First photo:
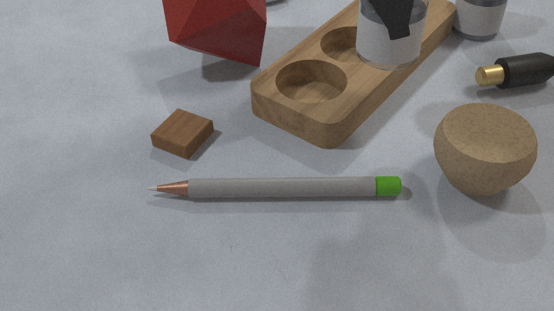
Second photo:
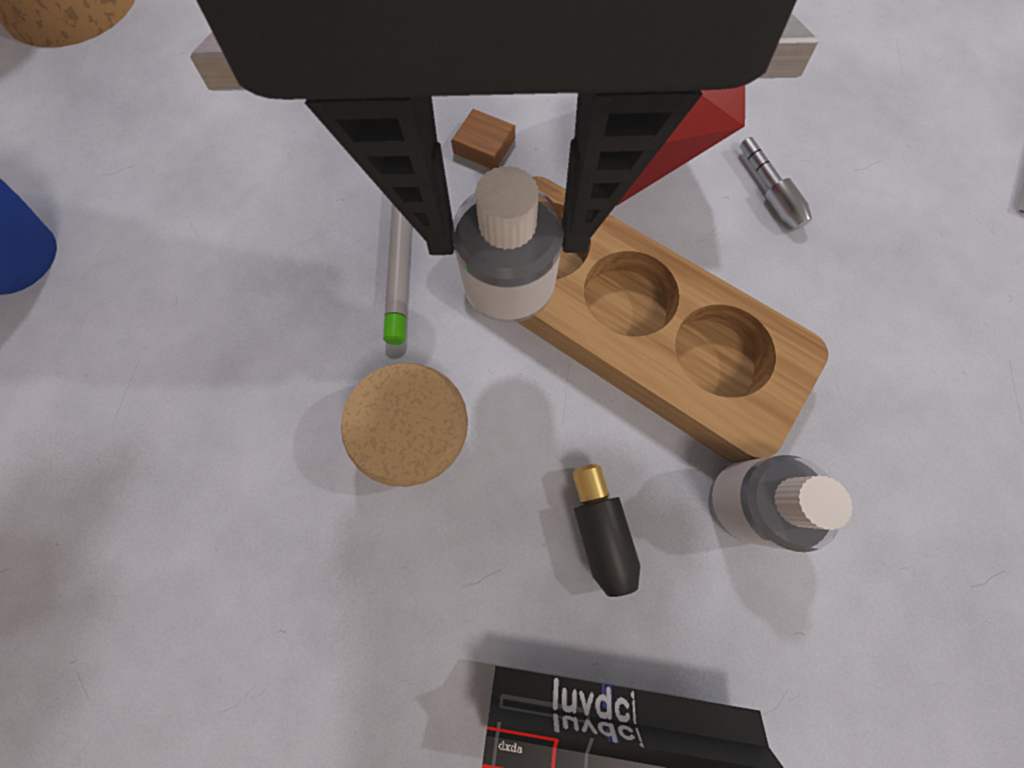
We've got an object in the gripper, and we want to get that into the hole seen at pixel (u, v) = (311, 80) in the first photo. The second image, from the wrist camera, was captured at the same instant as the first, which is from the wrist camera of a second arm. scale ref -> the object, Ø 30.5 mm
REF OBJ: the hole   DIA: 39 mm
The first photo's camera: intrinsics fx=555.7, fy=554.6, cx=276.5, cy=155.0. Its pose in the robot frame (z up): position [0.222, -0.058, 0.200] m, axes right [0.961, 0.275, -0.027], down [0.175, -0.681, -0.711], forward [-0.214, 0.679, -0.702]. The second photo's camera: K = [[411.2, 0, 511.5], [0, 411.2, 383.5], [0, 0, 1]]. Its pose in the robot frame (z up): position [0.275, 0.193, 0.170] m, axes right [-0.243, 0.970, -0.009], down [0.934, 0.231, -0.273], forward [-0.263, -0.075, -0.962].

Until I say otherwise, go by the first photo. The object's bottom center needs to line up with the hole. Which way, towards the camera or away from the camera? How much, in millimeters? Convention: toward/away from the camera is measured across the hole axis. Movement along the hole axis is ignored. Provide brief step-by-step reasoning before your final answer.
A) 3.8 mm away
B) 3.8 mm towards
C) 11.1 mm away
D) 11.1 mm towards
The first photo: bottom at (386, 54), hole at (311, 80)
The second photo: bottom at (509, 284), hole at (545, 239)
Let g be the gap along the axis, d the offset away from the first photo's camera, and s the offset to the right in the first photo
s ≈ 37.4 mm
In the first photo it looks 12.9 mm out along the axis: 0.8 g + 0.6 d - 0.05 s = 12.9
In the second photo it looks -10.4 mm across the axis (right is positive): 1.0 d + 0.02 s = -10.4
Solving: g = 26.8 mm, d = -11.1 mm
So: C
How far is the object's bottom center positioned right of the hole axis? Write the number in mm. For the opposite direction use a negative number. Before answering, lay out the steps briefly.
Bottom at (386, 54), hole at (311, 80)
Gap along the axis ≈ 26.7 mm
Pushed straight in, it lands at (381, 97)
Its miss has a component of 70.9 px right
Scale that way ≈ 1.9 px/mm
Offset = 70.9 / 1.9 = 37.3 mm
So: 37.3
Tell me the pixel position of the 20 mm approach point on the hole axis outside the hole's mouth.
(311, 49)
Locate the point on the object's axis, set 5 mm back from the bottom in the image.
(387, 45)
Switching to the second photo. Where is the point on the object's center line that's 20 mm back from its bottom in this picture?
(508, 249)
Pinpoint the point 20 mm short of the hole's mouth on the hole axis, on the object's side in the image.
(548, 207)
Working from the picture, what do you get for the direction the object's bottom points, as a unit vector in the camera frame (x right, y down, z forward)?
[0.01, 0.27, 0.96]
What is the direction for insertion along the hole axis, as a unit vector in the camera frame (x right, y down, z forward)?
[0.01, 0.27, 0.96]
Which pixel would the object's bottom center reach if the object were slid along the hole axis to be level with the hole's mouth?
(510, 317)
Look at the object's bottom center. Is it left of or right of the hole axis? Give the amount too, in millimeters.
12.6 mm left
